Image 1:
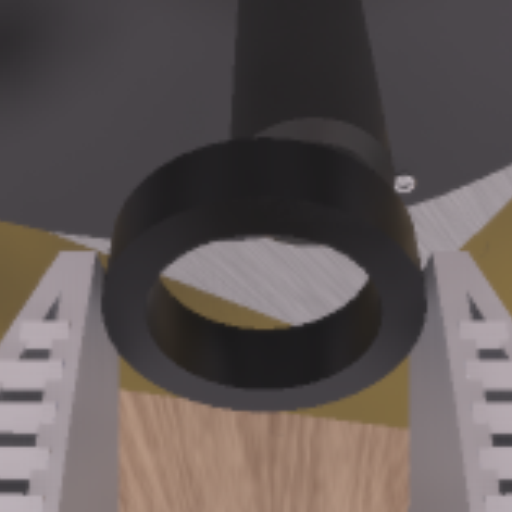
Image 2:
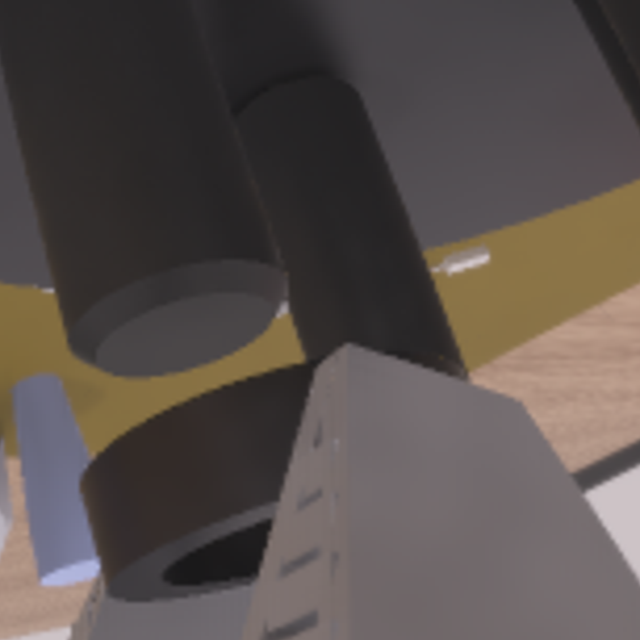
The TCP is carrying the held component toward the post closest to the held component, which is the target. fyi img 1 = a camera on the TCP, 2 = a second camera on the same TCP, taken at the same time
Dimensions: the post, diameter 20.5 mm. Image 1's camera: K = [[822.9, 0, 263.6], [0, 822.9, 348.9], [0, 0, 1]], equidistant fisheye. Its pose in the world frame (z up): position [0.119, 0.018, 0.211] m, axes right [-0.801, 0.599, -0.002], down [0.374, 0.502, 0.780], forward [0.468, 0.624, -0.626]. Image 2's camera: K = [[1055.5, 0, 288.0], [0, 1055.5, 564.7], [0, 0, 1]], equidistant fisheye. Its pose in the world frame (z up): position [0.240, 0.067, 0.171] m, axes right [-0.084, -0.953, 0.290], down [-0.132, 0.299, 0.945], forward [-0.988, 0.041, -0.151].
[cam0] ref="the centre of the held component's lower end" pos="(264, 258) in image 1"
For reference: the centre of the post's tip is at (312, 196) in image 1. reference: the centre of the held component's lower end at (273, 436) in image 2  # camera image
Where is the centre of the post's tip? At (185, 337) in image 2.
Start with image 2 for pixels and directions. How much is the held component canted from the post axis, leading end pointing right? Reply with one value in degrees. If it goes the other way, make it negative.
0

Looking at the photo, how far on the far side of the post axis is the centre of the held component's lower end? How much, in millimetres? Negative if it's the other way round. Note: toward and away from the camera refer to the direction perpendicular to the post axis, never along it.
-3.8
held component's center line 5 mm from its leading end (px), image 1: (264, 292)
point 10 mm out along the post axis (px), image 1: (316, 255)
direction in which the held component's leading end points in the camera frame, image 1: [0.00, -0.78, 0.62]
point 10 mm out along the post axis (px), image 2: (216, 440)
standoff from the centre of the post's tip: 12.2 mm
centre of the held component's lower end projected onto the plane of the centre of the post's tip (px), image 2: (232, 306)
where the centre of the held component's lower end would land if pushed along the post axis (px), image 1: (264, 185)
